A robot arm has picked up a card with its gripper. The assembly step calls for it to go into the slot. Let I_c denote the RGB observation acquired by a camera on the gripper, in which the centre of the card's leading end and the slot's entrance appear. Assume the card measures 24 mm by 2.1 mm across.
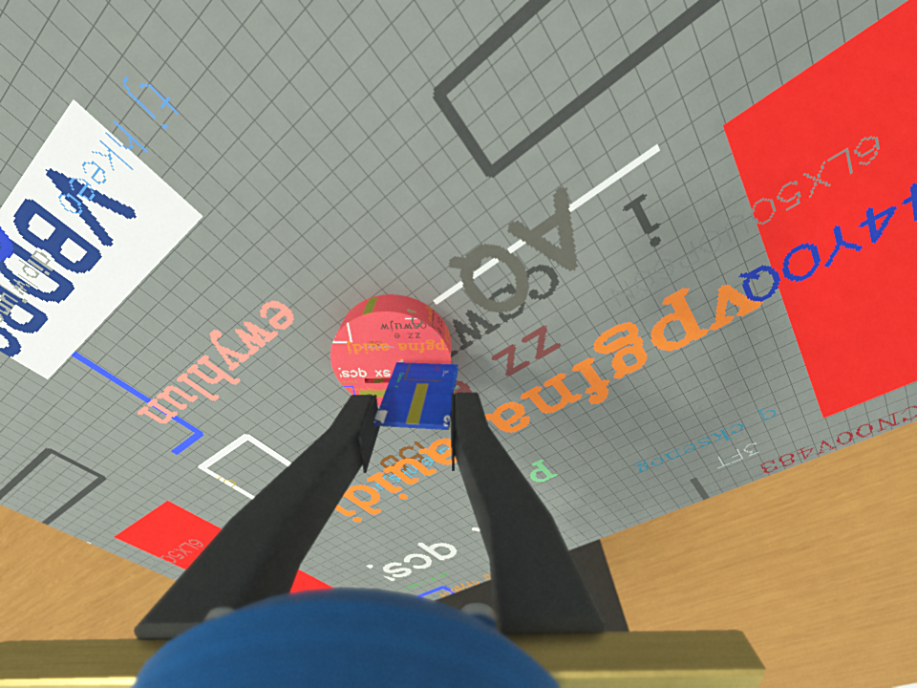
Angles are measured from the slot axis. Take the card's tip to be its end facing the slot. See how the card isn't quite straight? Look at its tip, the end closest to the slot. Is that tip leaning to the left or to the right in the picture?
Right

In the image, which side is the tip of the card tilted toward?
Right

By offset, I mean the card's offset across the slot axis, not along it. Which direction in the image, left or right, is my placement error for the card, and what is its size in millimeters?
Right, 11.9 mm

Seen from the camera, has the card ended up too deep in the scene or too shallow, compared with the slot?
Too shallow
